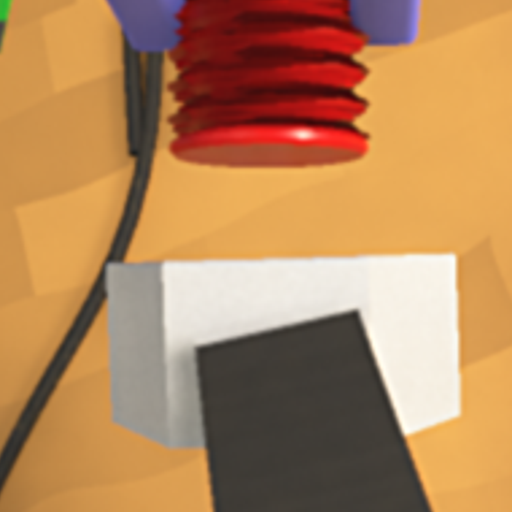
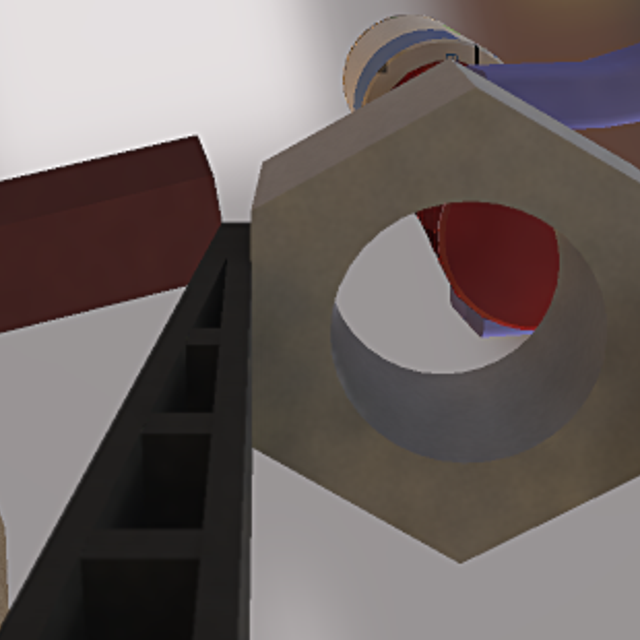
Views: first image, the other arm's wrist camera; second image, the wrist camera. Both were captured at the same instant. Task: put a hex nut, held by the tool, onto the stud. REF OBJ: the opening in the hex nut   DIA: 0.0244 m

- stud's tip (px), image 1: (268, 157)
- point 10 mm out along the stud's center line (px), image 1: (269, 244)
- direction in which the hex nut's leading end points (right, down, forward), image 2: [0.04, -0.18, 0.98]

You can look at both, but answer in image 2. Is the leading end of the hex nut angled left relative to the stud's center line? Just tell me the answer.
no
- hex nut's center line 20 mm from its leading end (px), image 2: (467, 333)
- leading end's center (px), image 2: (443, 265)
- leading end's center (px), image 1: (278, 259)
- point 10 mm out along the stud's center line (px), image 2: (559, 262)
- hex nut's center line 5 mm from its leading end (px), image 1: (279, 299)
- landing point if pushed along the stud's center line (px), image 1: (277, 169)
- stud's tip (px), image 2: (538, 237)
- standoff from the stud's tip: 11.3 mm
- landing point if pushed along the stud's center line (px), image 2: (430, 237)

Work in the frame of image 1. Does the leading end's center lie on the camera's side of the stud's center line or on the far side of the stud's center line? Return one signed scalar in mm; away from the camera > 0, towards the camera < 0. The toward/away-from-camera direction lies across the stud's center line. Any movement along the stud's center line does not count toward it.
12.5
